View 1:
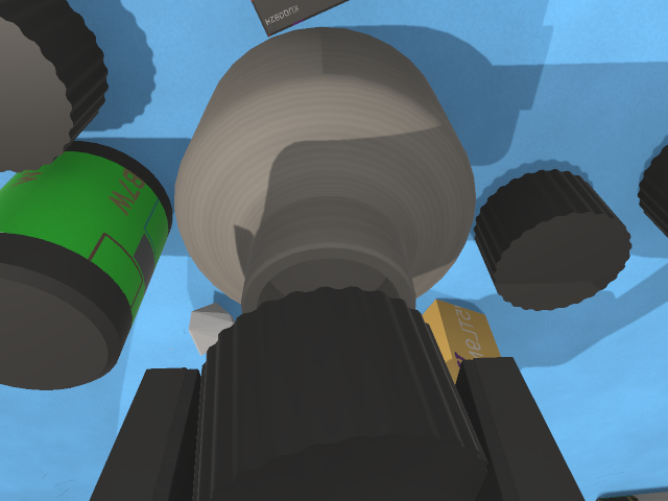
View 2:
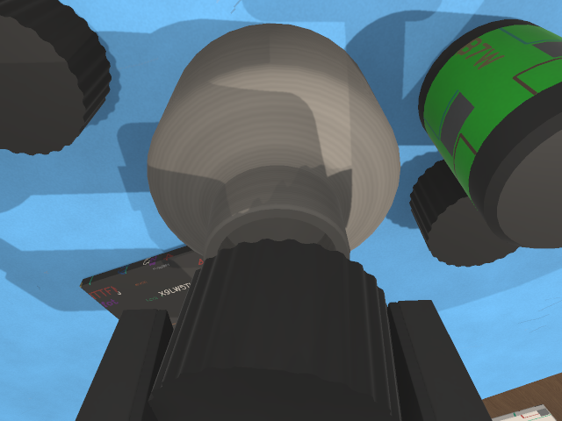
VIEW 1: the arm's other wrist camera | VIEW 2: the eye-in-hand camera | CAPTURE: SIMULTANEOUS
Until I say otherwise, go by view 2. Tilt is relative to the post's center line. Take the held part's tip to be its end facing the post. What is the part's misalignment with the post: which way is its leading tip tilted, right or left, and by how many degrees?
Right, 8 degrees

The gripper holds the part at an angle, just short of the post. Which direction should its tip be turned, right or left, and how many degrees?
Left, 8 degrees

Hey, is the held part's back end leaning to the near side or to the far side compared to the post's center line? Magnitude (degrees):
0 deg

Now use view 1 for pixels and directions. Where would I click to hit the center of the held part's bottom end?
[321, 369]

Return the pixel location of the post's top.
[329, 312]

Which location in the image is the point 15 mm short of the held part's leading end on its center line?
[337, 460]

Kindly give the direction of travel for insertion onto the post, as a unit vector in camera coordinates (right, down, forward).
[-0.03, -0.64, 0.76]

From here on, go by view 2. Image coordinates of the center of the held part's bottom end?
[286, 308]

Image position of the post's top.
[277, 262]

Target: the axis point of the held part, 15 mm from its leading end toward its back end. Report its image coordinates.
[277, 385]

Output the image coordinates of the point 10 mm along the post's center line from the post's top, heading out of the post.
[278, 300]

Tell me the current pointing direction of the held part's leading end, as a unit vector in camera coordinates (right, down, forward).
[0.10, -0.64, 0.76]

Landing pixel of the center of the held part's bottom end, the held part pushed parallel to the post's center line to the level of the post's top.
[283, 261]

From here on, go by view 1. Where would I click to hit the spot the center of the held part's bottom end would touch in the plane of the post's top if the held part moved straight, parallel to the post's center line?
[321, 313]

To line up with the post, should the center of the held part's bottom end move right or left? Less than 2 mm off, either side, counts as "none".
none

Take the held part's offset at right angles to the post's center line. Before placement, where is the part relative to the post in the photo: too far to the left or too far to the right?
It's too far to the left.
